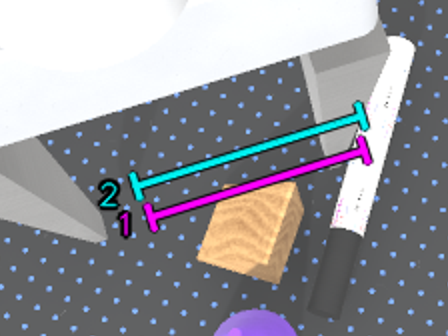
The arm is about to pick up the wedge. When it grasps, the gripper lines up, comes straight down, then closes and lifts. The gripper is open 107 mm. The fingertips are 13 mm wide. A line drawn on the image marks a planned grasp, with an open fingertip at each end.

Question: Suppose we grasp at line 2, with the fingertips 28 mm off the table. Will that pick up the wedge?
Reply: No
